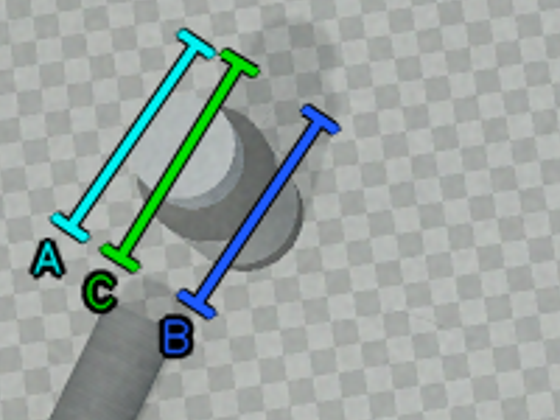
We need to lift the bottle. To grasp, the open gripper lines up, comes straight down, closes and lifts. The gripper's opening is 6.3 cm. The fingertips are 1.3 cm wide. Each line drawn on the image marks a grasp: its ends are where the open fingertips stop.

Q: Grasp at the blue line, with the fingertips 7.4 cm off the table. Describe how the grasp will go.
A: It slips out as the fingers close.
